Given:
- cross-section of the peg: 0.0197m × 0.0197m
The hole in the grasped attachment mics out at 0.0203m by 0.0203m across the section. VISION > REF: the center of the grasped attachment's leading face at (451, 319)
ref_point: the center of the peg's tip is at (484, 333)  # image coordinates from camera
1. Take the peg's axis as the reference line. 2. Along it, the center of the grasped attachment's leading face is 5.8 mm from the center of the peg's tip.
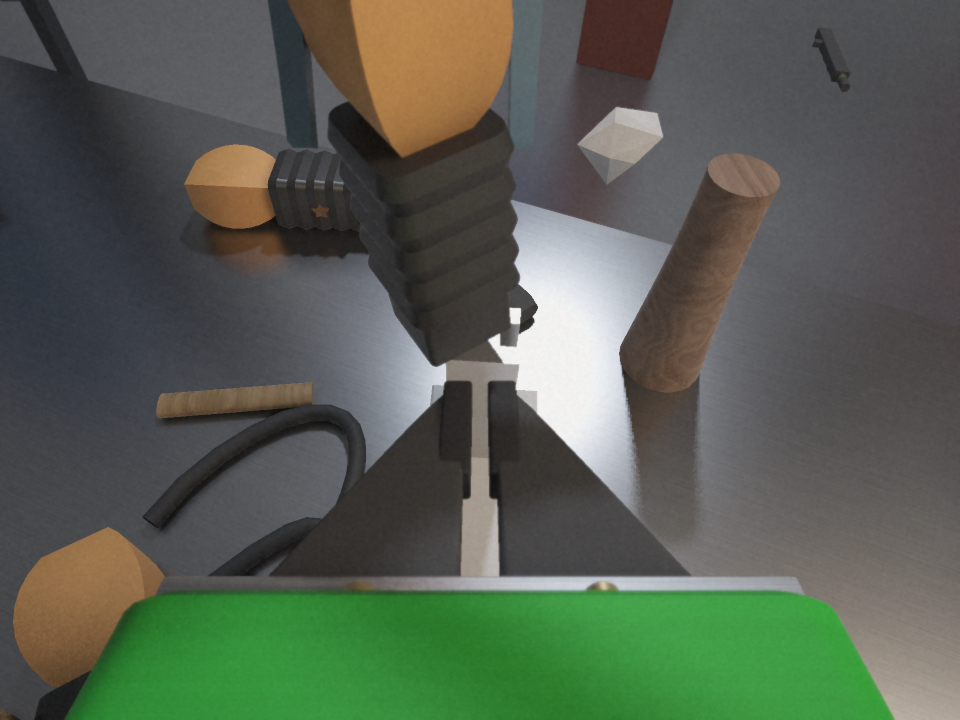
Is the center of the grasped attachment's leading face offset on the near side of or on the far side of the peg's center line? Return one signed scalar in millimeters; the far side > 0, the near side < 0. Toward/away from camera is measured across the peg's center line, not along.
-0.3
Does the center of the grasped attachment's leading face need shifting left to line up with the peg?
no
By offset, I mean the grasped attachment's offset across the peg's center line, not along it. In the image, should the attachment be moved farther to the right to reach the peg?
Yes
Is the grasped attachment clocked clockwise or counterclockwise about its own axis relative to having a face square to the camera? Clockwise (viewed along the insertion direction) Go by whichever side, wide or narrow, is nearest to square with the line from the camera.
counterclockwise
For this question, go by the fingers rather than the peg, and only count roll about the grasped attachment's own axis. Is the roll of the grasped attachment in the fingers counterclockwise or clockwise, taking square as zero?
counterclockwise
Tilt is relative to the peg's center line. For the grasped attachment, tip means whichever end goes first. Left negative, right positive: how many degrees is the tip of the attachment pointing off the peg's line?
7.0°
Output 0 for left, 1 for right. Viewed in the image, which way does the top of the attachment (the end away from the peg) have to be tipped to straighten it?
1
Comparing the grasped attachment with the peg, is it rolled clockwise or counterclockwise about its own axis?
counterclockwise
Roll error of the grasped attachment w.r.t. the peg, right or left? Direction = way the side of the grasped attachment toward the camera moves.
right
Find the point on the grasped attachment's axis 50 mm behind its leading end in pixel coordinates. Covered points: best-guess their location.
(421, 156)
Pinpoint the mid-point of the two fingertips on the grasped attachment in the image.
(412, 148)
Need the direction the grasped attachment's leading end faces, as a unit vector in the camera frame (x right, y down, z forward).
[0.09, 0.60, 0.80]
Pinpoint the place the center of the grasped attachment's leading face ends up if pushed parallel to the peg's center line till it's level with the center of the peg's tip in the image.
(451, 333)
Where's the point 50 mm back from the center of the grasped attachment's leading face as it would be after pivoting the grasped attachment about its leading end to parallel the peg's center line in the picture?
(451, 156)
